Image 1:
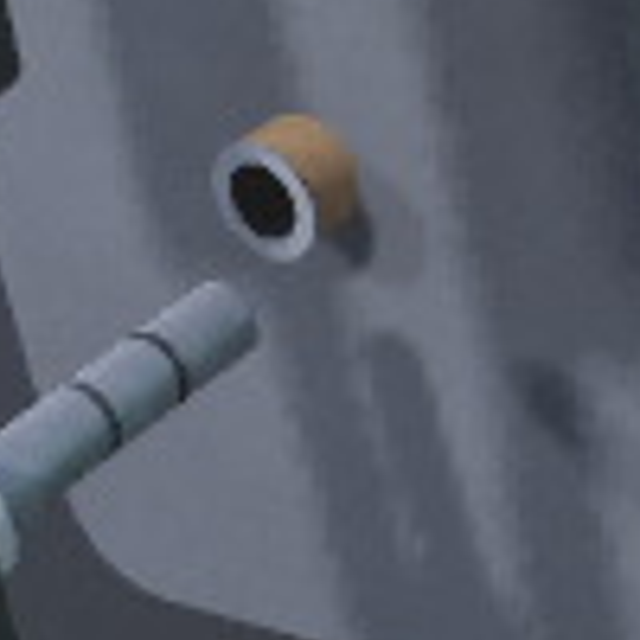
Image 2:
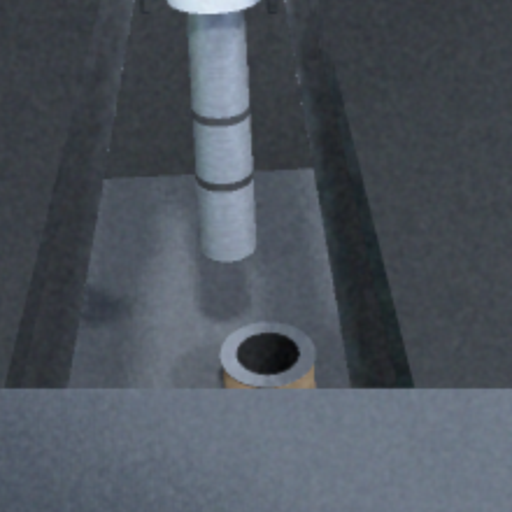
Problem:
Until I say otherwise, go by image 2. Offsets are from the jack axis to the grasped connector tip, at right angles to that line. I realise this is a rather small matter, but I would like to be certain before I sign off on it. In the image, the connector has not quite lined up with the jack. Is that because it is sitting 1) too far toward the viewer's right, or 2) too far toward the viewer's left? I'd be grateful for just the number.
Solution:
2
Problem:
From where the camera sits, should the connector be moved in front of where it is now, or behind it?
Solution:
in front
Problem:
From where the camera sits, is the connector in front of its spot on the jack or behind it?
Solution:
behind
